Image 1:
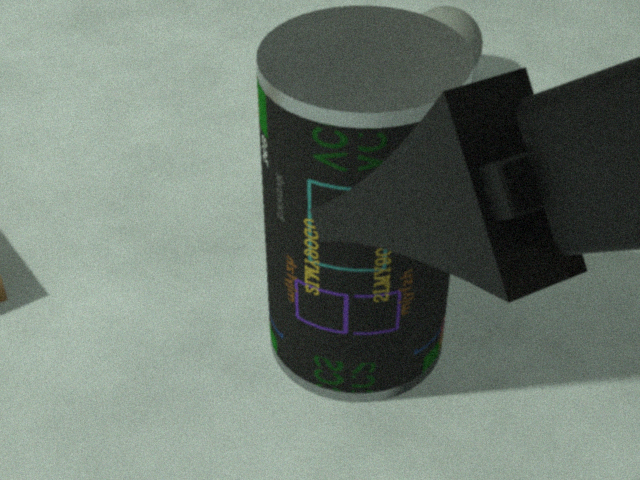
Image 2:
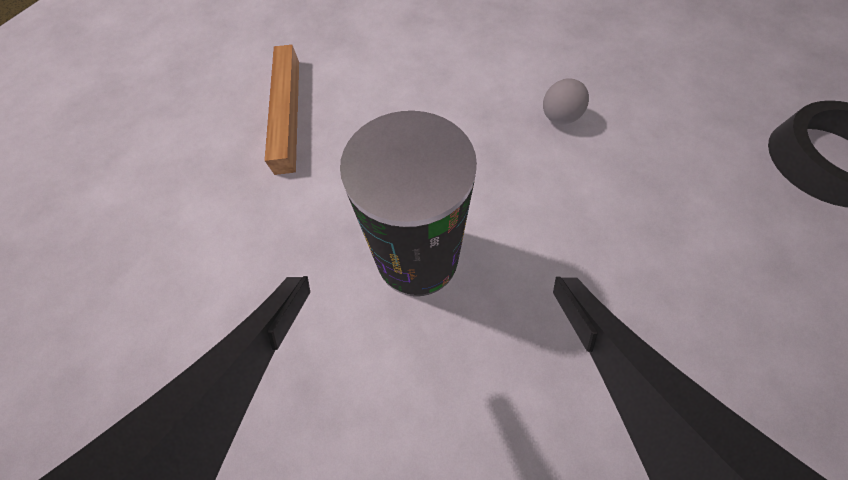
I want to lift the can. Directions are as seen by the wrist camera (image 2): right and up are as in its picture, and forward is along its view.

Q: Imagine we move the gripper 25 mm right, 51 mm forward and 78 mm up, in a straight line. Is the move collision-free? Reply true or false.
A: false

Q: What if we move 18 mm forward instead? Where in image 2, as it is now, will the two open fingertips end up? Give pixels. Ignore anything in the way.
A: (322, 279) and (539, 279)

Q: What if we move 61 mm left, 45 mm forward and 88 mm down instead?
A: (227, 430) and (411, 432)

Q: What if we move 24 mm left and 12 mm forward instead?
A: (267, 280) and (491, 280)

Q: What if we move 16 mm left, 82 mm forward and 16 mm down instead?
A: (327, 291) and (482, 291)

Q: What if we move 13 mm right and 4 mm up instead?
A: (340, 274) and (585, 274)

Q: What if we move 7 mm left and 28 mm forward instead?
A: (313, 276) and (518, 277)

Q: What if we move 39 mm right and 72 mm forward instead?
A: (408, 269) and (571, 269)

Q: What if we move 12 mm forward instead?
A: (318, 280) and (543, 280)
